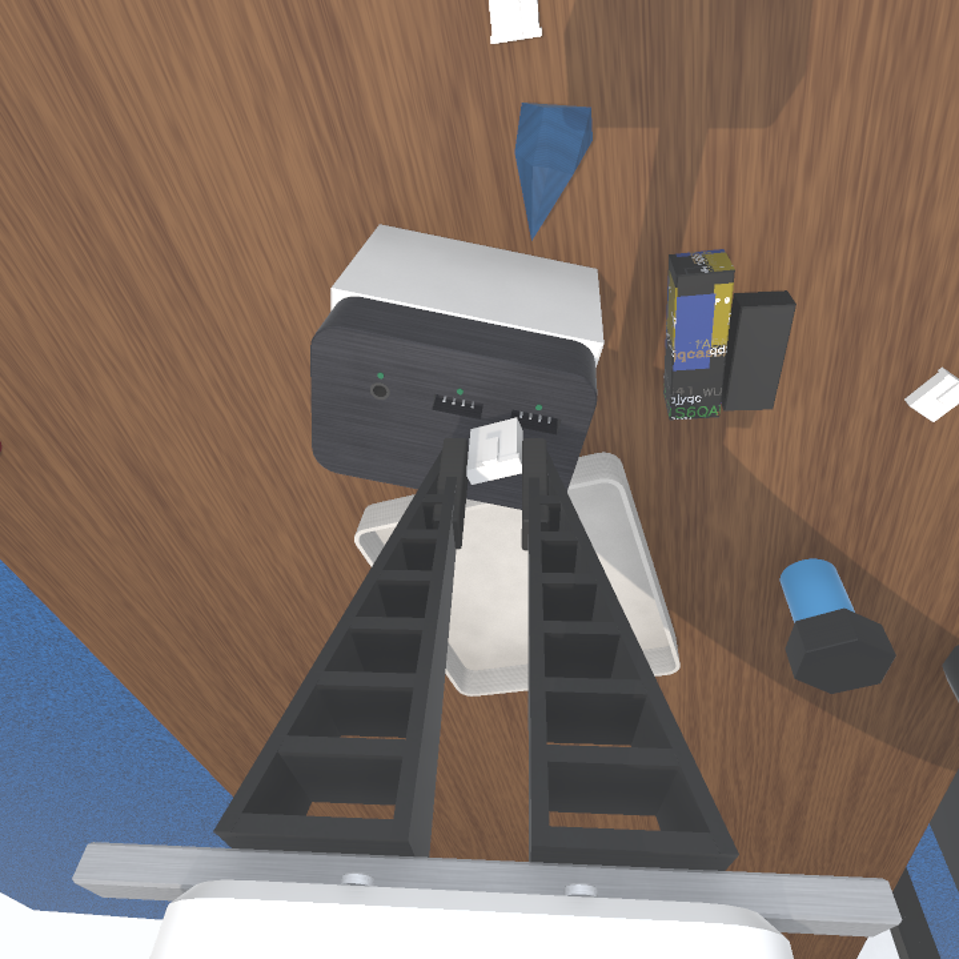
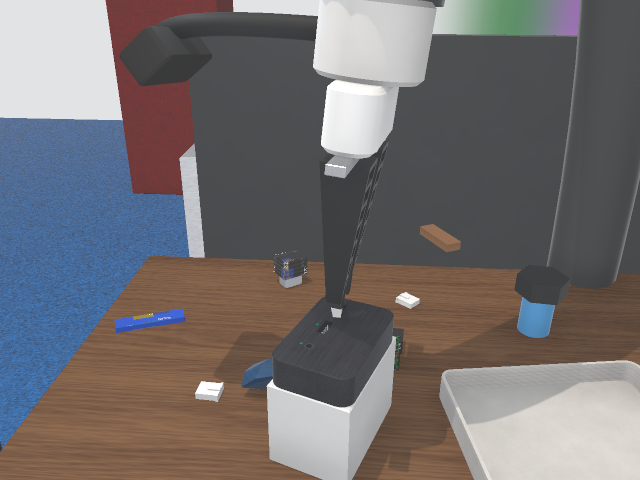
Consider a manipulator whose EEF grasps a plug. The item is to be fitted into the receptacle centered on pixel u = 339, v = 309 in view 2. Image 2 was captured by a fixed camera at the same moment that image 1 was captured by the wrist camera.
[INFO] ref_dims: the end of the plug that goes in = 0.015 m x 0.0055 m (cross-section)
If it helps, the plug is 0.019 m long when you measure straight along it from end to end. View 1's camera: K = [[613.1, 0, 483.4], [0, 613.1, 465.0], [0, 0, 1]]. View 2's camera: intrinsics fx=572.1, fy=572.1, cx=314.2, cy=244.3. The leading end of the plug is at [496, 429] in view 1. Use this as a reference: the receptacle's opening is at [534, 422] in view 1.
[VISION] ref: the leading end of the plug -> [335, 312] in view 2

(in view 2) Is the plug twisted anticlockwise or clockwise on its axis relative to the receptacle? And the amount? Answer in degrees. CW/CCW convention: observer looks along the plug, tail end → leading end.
anticlockwise, 29.7°

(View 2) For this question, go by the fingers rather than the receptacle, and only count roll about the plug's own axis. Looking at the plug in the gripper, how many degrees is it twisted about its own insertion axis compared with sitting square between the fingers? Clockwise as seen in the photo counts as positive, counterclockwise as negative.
-18.6°

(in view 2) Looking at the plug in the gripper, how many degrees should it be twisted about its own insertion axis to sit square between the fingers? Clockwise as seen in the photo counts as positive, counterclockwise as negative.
18.6°

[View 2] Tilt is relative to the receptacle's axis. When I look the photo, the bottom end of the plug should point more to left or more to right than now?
right

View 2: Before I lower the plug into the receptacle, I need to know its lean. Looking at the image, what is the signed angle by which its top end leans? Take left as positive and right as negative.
-5.8°

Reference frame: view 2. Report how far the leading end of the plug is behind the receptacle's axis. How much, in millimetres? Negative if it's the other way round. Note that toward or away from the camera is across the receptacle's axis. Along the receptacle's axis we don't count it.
-11.2

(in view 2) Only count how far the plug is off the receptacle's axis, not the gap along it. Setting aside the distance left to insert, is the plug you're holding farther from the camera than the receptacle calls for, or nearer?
Nearer

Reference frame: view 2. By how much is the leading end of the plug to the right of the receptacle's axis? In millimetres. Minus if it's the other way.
-2.7

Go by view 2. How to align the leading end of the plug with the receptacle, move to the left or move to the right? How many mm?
right, 2.7 mm

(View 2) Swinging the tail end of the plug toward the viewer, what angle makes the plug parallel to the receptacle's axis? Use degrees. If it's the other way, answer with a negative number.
2.2
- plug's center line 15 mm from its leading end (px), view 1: [494, 462]
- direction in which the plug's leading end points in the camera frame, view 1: [0.05, -0.69, 0.72]
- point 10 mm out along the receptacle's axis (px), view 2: [339, 297]
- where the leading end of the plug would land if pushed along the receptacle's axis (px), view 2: [335, 318]
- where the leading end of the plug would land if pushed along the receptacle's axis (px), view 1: [498, 420]
